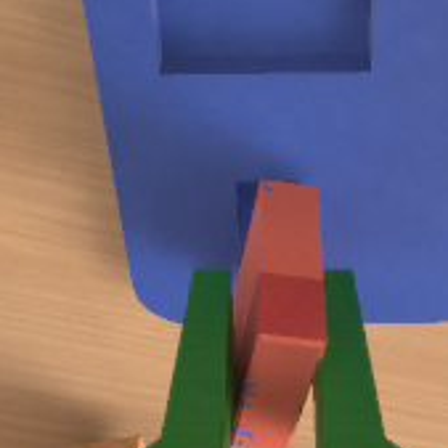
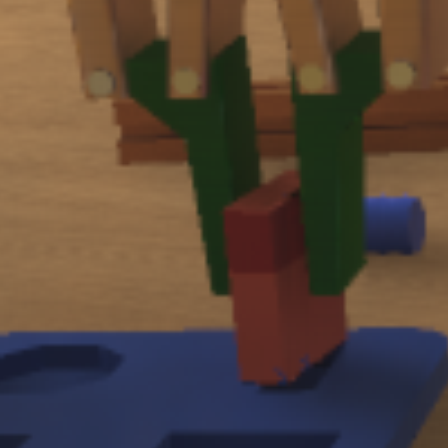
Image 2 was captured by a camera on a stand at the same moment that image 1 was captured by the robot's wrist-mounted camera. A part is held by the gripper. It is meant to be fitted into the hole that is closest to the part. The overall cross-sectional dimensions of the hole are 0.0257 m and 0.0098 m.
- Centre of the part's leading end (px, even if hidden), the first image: x=274, y=238
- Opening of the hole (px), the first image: x=269, y=241
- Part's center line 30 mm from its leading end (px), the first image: x=274, y=392
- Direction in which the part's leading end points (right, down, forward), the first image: [0.00, -0.65, 0.76]
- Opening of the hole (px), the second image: x=303, y=366
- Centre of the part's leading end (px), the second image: x=295, y=362
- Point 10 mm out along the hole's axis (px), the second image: x=298, y=310
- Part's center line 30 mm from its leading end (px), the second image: x=278, y=194
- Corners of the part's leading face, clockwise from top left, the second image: x=245, y=383, x=305, y=339, x=344, y=341, x=284, y=385
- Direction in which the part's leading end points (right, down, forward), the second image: [0.09, 0.97, 0.21]
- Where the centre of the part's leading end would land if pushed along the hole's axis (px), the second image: x=296, y=370
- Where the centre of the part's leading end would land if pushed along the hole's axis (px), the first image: x=274, y=232

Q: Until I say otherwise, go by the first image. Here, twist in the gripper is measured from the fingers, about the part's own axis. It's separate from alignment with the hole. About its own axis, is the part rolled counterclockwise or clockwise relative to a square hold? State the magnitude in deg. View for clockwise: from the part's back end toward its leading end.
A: Clockwise, 11°

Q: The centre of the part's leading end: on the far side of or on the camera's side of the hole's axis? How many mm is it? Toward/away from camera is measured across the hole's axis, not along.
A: Camera's side, 2 mm

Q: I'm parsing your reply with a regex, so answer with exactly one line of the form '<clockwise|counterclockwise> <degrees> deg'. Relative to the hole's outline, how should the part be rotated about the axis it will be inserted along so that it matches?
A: counterclockwise 12 deg

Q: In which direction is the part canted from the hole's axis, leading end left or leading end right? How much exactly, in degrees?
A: 0°

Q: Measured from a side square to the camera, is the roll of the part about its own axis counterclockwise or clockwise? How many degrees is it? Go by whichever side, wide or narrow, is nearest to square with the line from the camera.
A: Clockwise, 11°
